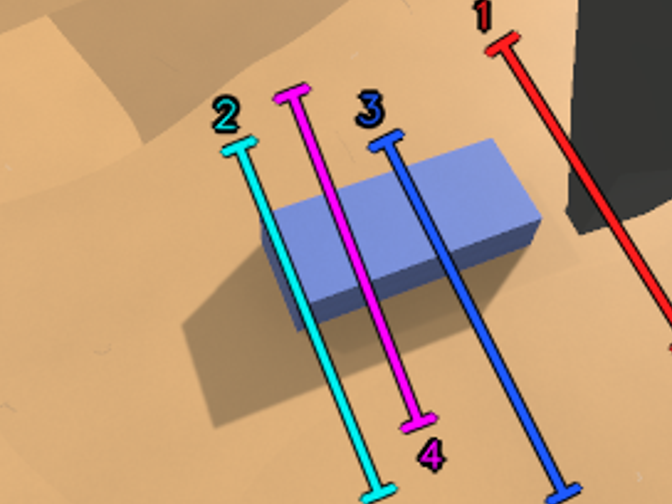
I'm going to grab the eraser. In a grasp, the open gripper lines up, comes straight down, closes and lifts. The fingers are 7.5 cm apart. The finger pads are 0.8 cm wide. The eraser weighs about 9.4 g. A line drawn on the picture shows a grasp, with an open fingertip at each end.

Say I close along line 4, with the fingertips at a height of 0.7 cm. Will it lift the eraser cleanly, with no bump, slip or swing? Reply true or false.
true
